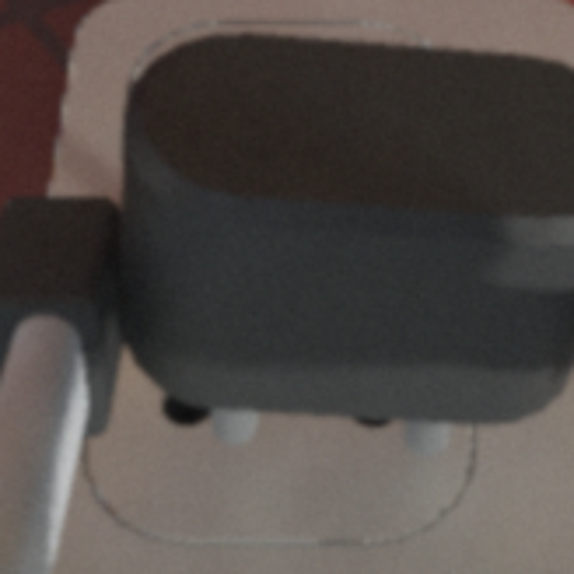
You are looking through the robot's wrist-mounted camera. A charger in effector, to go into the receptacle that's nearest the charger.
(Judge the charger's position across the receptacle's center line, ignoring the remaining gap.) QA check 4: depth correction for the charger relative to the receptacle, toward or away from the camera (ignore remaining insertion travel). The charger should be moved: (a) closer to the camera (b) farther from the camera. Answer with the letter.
b

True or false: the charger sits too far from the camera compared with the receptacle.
False

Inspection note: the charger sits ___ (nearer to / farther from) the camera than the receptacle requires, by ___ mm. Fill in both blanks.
Nearer to, 5.5 mm

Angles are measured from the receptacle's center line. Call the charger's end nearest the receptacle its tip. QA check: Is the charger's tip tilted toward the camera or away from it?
The tip is tilted 2° away from the camera.

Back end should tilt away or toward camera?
away

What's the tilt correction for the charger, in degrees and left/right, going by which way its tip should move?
6° right

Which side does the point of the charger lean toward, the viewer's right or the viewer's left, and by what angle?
The viewer's left, 6°

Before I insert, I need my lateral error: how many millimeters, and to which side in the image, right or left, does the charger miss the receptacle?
4.8 mm, right

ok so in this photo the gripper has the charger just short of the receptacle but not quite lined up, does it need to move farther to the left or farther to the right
farther to the left

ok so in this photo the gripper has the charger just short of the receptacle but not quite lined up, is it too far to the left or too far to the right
too far to the right
